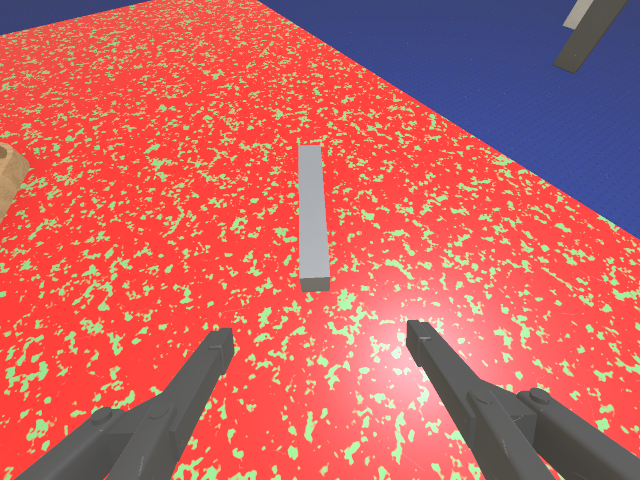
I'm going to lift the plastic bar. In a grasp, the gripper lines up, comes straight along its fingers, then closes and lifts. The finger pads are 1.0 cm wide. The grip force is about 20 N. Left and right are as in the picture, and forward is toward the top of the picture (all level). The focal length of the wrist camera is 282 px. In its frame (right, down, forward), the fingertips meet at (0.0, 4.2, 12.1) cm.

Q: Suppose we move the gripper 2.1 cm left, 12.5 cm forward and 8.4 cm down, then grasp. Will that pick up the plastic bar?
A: Yes.

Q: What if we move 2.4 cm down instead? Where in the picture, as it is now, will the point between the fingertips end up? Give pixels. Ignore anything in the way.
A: (320, 349)

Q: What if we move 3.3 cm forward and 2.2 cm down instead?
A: (320, 285)
